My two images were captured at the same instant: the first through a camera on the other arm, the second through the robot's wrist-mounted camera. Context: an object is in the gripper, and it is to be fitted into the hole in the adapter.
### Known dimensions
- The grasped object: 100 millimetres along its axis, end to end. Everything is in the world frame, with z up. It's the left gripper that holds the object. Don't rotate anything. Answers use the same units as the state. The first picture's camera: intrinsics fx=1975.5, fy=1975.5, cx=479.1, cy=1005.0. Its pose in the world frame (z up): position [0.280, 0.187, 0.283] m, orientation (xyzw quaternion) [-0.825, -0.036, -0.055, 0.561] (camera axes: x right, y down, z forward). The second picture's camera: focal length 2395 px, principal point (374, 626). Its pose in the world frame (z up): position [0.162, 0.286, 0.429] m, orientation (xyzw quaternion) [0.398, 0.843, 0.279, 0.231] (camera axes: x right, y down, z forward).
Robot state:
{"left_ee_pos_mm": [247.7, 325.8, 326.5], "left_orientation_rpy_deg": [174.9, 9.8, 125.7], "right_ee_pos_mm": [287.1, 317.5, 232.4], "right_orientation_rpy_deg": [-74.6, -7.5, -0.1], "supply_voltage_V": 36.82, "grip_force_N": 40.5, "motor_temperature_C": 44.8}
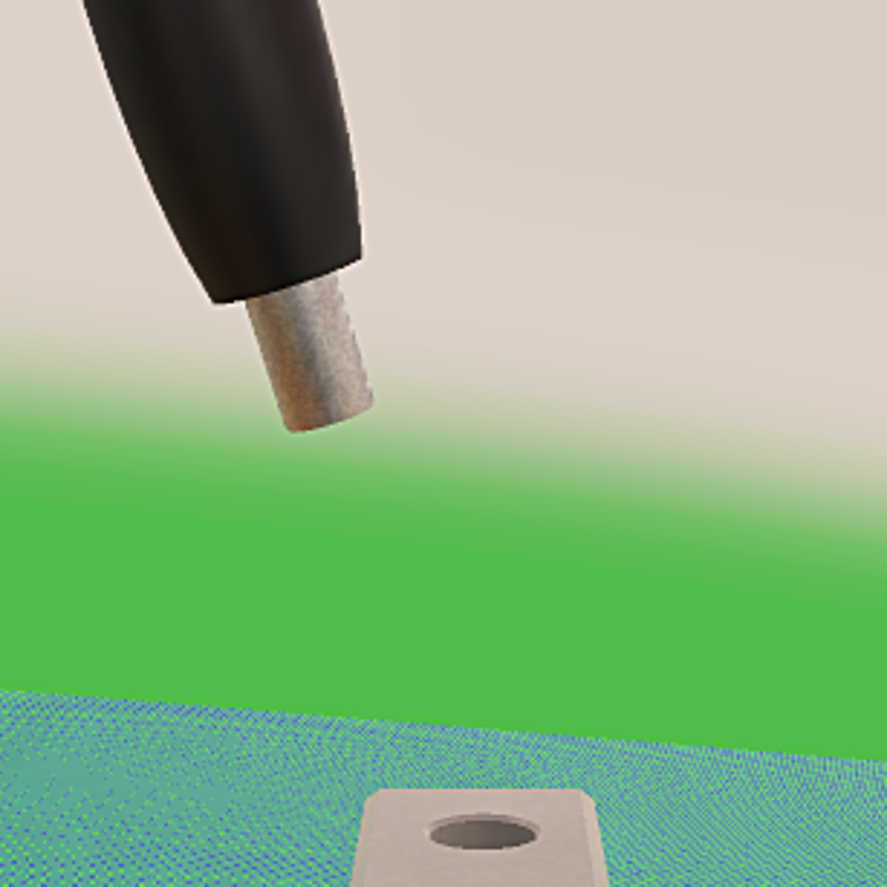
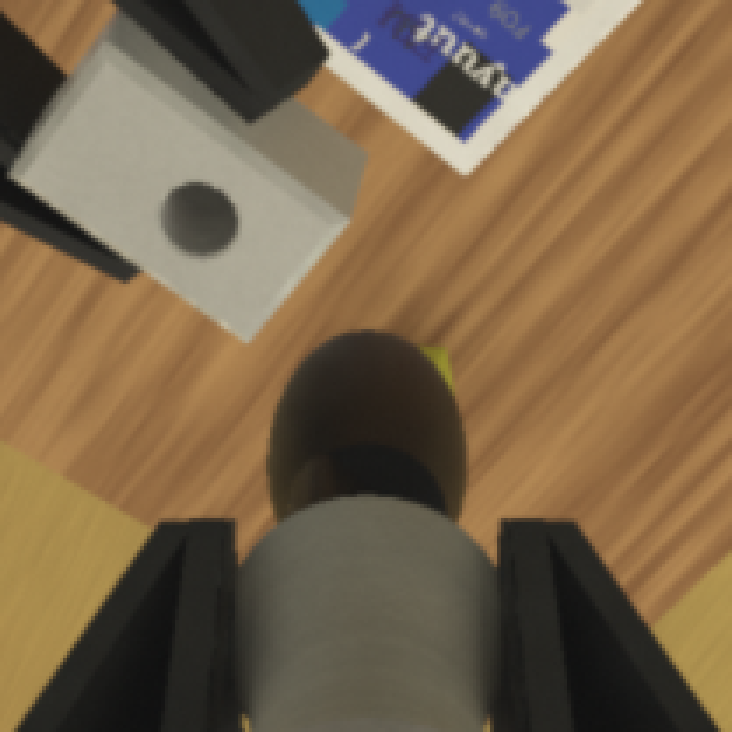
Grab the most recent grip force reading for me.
40.5 N

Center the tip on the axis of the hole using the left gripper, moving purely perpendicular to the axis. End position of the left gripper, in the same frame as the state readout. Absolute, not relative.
[258.3, 310.7, 327.6]

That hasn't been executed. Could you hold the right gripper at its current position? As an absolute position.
[287.1, 317.5, 232.4]
